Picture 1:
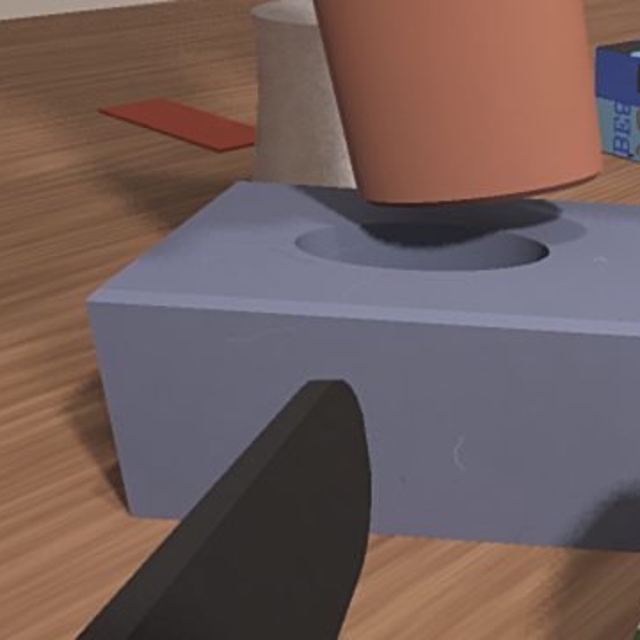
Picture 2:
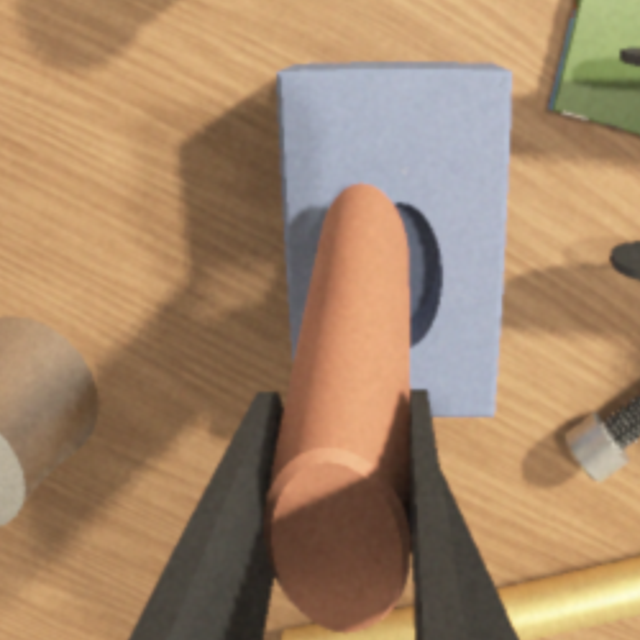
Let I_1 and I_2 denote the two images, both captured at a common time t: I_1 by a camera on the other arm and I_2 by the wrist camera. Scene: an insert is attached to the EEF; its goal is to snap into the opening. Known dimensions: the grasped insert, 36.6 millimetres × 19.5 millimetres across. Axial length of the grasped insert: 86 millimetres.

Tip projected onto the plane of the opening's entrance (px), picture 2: (365, 249)

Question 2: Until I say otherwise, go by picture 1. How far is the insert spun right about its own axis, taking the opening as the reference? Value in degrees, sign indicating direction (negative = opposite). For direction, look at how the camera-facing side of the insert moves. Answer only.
0.8
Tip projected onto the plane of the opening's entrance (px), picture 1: (482, 231)
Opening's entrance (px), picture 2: (400, 279)
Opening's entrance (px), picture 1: (422, 245)
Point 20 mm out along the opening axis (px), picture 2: (400, 310)
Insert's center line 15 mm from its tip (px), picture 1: (462, 83)

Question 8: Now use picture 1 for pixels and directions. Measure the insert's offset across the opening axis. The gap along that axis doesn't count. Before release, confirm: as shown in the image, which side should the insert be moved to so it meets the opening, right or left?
Left

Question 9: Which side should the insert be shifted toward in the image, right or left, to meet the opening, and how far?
Left, 8.8 mm

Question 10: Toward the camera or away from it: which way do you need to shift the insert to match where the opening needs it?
Toward

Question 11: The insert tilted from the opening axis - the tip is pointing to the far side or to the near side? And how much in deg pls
2.4° to the near side

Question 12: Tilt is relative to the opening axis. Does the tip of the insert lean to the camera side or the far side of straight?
It leans to the camera side, by 2.4°.
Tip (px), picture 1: (481, 187)
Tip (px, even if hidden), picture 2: (364, 258)

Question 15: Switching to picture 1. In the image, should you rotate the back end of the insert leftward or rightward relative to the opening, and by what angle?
Rightward, 8.6°

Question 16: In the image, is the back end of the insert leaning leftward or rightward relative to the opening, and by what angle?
Leftward, 8.6°

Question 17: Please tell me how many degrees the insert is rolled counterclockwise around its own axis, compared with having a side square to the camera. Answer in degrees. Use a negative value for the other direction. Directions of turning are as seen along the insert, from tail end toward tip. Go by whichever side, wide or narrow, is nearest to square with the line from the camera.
-12.6
